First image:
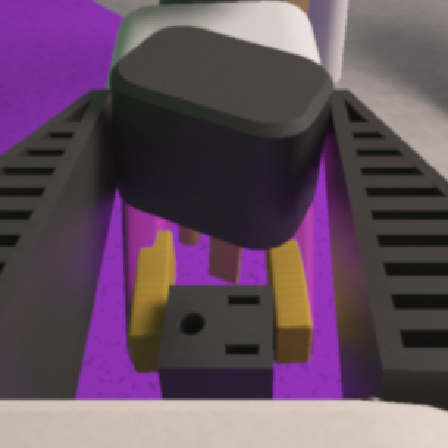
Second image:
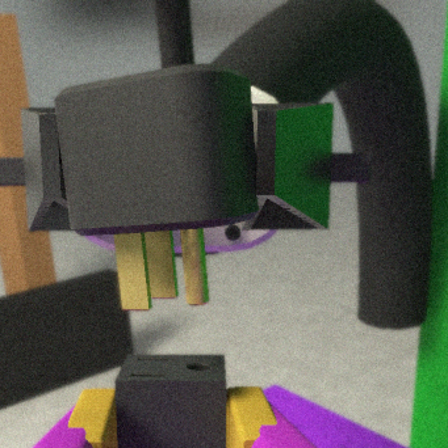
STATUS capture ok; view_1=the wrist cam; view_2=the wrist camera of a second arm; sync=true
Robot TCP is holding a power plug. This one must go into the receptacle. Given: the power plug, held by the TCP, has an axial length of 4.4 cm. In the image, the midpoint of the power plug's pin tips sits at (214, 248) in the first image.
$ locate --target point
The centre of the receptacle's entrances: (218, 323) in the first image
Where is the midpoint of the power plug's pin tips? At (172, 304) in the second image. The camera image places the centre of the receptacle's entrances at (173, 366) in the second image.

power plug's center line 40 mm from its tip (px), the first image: (222, 90)
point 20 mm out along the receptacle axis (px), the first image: (214, 260)
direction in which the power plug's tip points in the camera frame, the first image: [-0.08, 0.81, 0.59]
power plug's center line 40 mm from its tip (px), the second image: (153, 106)
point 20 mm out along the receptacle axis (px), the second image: (172, 280)
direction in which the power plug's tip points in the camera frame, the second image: [0.09, 0.97, 0.23]
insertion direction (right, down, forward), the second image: [0.01, 0.97, 0.23]
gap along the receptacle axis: 15.9 mm
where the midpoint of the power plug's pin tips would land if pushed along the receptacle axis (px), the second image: (173, 375)
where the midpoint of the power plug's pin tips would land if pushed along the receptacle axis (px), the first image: (217, 297)
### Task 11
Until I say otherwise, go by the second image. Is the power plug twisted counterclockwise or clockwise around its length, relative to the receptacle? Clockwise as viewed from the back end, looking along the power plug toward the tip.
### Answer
clockwise
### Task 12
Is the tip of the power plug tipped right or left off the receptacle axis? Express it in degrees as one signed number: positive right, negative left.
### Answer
5
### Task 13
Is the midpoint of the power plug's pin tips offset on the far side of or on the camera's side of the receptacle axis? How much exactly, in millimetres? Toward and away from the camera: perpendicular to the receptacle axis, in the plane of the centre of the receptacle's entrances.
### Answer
camera's side, 7.0 mm
